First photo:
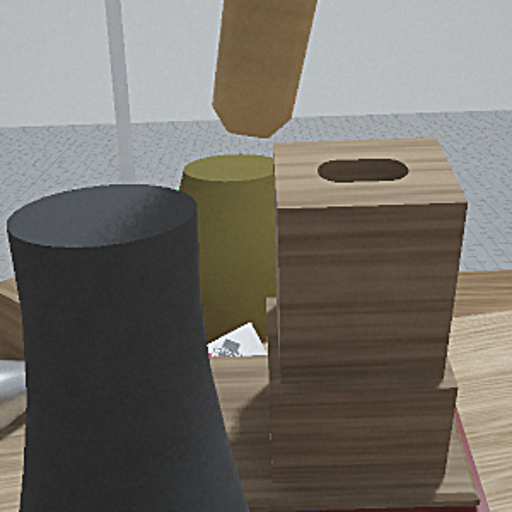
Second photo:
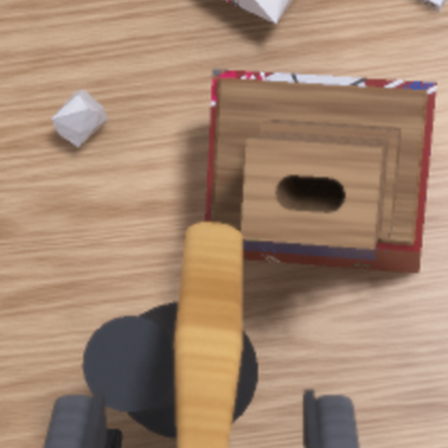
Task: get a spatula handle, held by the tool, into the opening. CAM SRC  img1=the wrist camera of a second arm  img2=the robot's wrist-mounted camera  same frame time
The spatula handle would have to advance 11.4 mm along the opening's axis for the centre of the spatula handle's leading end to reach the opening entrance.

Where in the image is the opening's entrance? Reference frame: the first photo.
(362, 170)
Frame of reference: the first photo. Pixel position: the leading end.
(248, 130)
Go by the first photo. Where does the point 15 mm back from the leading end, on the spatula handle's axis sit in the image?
(263, 44)
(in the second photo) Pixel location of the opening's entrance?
(310, 194)
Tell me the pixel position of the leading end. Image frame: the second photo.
(214, 228)
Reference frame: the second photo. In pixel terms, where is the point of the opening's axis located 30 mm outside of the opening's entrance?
(294, 207)
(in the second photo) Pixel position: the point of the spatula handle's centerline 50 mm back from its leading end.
(208, 345)
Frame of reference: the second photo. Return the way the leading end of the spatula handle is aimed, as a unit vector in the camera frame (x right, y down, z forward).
[0.00, -0.51, 0.86]
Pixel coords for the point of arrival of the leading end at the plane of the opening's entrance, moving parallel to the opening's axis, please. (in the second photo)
(223, 222)
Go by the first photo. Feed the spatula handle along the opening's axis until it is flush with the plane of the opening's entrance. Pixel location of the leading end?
(251, 197)
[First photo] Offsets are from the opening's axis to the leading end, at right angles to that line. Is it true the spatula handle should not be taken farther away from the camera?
No
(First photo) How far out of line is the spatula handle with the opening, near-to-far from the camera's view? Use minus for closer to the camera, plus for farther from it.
-9 mm
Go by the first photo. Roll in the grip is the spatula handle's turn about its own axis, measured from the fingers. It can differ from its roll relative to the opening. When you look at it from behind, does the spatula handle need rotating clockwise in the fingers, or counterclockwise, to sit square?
counterclockwise
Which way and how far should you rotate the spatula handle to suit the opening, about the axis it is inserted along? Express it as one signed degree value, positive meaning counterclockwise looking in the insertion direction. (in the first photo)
+4.6°
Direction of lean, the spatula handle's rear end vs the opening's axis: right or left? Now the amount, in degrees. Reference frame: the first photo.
right, 10.2°
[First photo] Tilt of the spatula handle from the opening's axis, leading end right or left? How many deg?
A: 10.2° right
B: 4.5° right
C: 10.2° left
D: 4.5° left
C
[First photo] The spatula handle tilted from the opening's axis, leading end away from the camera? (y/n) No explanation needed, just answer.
yes
